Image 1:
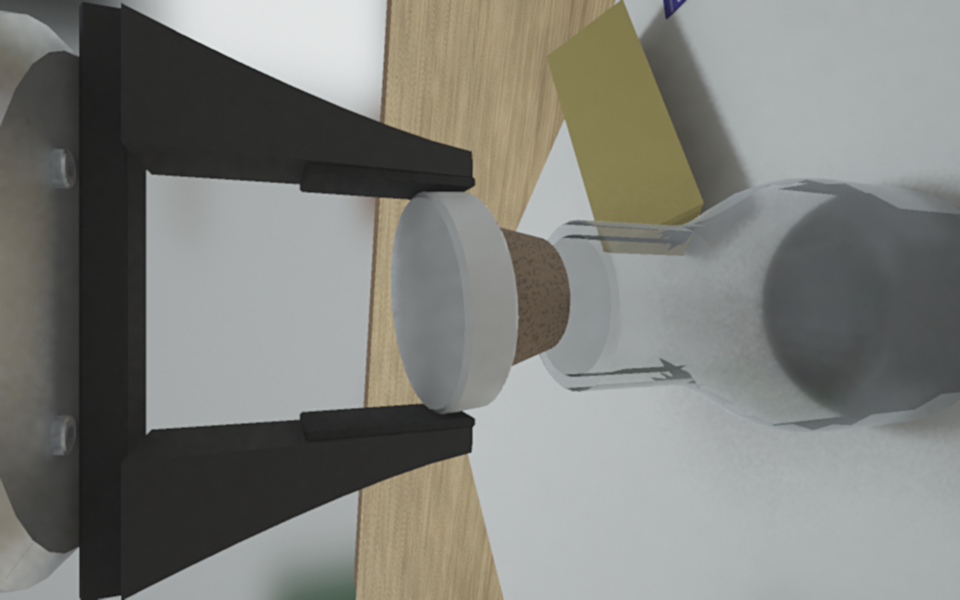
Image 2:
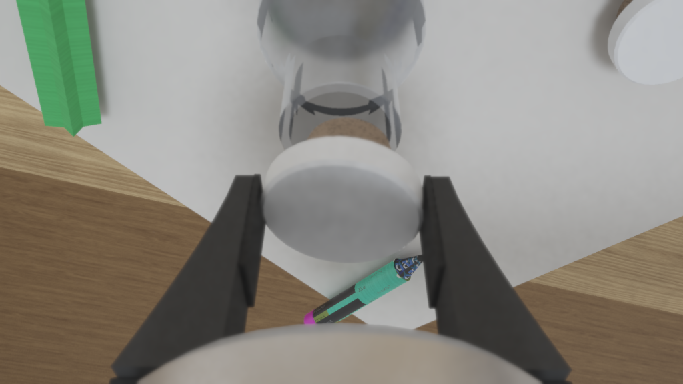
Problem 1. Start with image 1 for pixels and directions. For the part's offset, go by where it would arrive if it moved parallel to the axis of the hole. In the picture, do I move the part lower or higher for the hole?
Move it lower in the picture.

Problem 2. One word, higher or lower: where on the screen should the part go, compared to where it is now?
lower

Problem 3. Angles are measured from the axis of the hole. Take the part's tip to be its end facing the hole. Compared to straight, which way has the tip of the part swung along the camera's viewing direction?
Away from the camera

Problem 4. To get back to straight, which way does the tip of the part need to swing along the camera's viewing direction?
Toward the camera

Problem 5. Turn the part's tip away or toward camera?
toward

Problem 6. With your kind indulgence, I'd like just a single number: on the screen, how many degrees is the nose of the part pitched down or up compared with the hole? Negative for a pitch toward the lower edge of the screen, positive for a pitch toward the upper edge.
+5°

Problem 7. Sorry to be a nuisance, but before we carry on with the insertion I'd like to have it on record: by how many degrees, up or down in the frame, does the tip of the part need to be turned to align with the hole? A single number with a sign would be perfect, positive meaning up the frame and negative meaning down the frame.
-5°

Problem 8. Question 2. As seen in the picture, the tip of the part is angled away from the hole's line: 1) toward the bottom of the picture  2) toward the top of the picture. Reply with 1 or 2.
2
